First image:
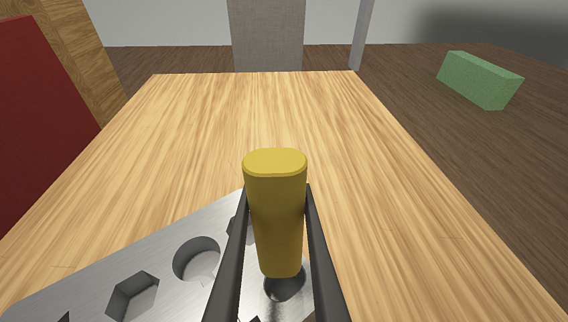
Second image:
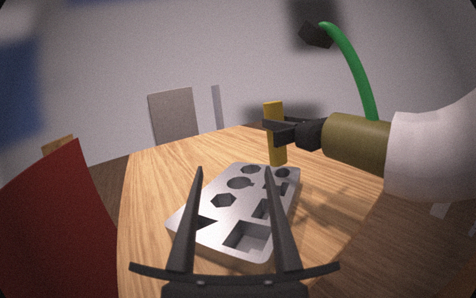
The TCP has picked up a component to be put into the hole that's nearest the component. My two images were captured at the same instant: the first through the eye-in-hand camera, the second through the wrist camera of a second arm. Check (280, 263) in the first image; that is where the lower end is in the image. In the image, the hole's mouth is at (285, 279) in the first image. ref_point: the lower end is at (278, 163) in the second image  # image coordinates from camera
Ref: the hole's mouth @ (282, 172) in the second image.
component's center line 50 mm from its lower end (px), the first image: (278, 225)
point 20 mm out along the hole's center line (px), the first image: (285, 268)
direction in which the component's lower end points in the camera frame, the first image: [0.02, 0.78, 0.63]
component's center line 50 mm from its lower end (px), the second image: (276, 135)
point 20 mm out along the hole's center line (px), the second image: (282, 161)
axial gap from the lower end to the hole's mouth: 16 mm
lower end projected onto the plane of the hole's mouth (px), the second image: (278, 171)
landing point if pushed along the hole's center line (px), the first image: (280, 272)

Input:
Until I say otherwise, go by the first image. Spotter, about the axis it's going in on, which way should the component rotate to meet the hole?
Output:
Counterclockwise

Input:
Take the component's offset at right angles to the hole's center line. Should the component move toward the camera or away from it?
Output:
toward

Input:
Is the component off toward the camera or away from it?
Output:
away

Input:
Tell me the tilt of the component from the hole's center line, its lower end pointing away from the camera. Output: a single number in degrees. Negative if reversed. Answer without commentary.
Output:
-2

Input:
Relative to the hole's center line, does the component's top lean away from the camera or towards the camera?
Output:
away
